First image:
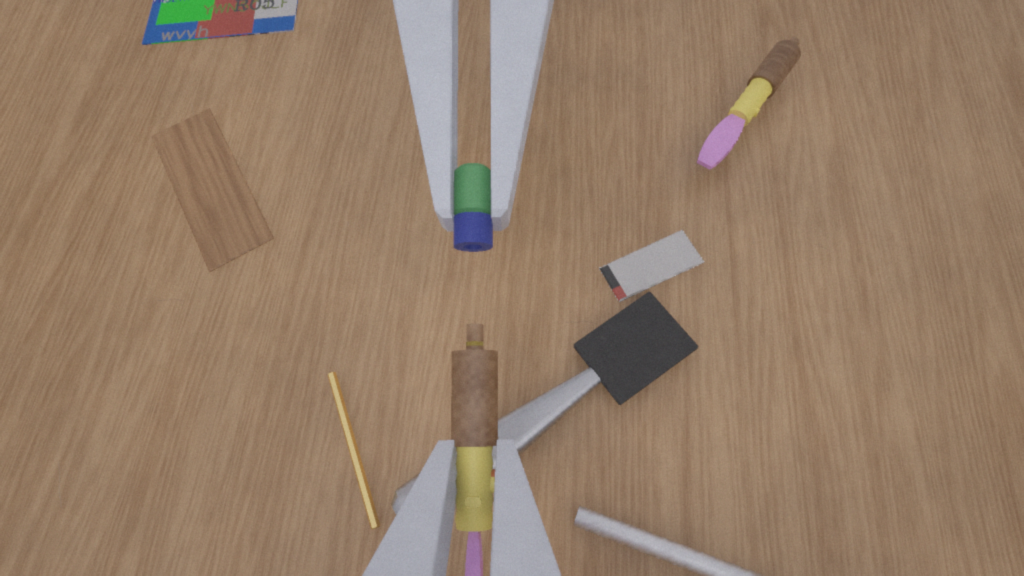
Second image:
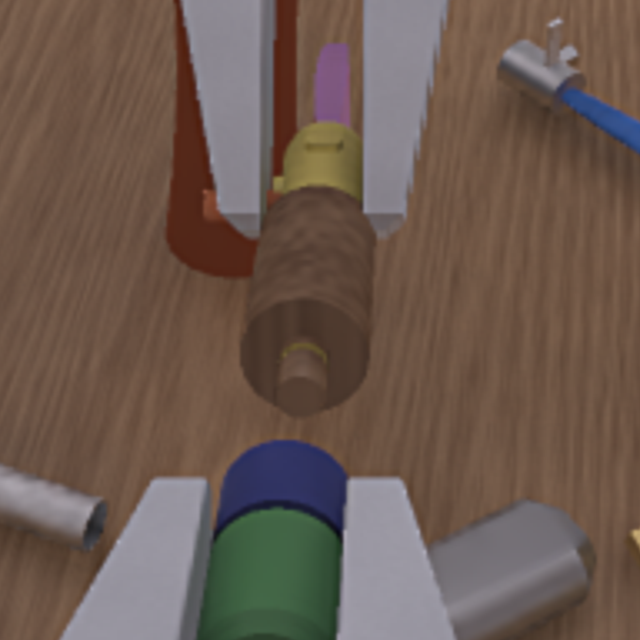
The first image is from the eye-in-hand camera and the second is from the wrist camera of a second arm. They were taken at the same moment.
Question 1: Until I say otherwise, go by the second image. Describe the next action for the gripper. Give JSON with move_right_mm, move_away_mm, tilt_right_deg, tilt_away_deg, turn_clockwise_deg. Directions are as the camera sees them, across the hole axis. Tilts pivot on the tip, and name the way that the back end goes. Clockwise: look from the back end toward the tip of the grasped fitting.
{"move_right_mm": -0.2, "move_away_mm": -3.7, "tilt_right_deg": 0, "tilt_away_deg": 0, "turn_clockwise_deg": 0}
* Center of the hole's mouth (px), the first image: (473, 246)
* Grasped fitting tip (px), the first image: (474, 324)
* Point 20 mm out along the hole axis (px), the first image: (473, 315)
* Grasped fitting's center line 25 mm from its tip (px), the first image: (474, 413)
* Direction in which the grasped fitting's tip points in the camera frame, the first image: [-0.01, -0.98, 0.19]
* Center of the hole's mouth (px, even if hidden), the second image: (286, 497)
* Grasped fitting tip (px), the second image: (299, 397)
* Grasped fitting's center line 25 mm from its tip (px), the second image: (313, 275)
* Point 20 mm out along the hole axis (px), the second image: (300, 375)
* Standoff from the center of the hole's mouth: 22.1 mm
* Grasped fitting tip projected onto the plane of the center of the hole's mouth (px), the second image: (284, 533)
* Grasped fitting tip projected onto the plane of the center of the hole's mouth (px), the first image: (474, 250)
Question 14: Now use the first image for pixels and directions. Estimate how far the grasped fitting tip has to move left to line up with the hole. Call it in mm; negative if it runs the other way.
0.5
